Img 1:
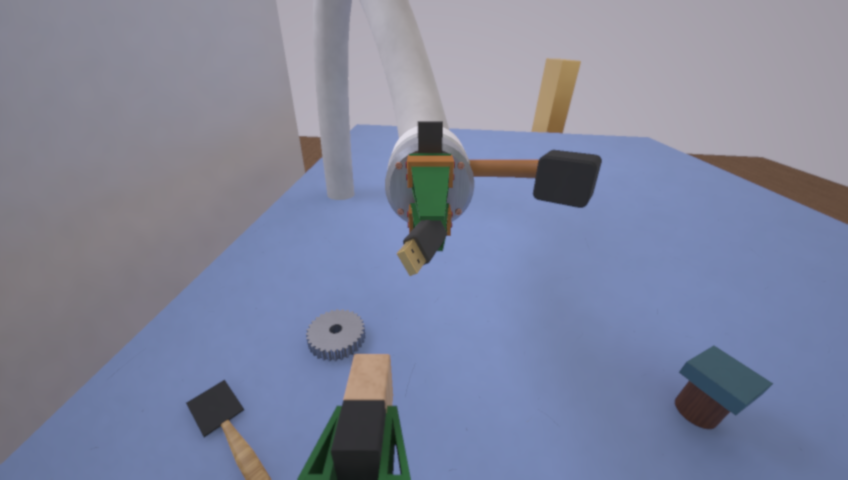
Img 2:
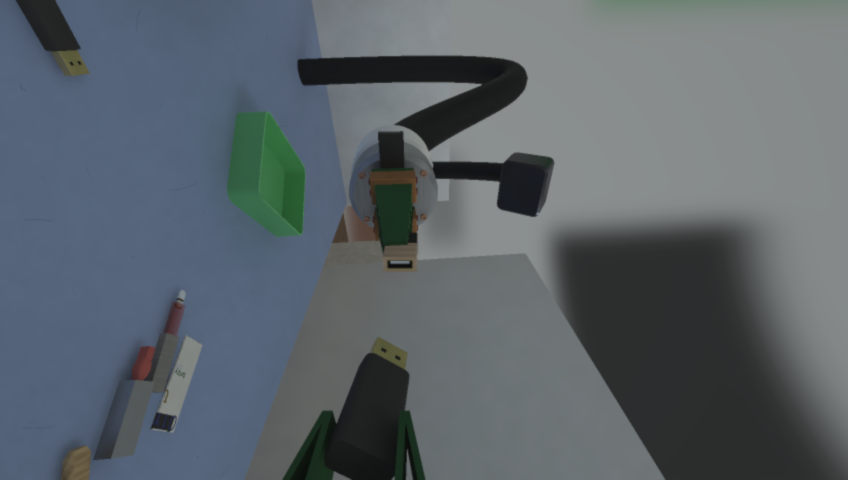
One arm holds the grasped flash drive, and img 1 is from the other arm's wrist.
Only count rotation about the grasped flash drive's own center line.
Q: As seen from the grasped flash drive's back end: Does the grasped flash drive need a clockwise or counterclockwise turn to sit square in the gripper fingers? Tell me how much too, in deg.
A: 31° counterclockwise

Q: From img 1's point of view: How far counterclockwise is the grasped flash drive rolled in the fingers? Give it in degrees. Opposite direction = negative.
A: +31
